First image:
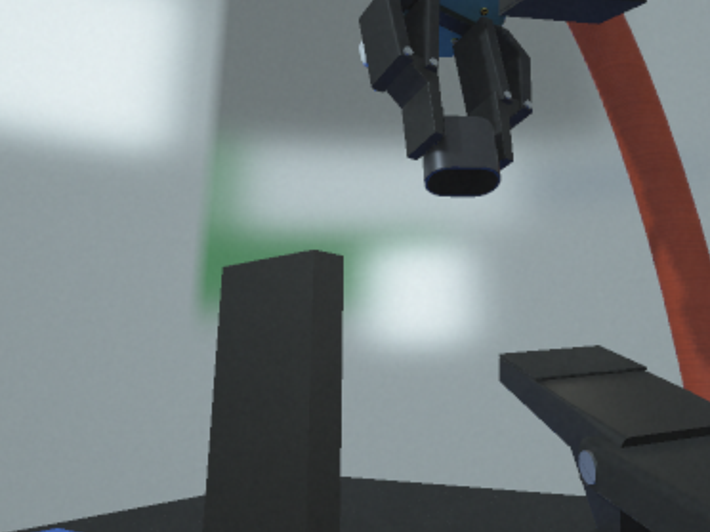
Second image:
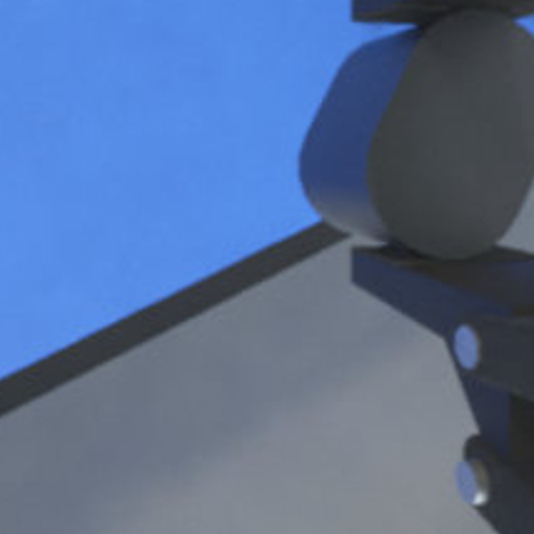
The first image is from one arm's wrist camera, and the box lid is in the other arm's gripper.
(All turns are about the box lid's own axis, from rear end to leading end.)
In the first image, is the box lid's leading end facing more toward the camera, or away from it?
toward
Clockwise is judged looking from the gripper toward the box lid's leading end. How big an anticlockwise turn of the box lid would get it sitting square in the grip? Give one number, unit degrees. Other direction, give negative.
28
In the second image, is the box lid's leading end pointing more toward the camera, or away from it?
away
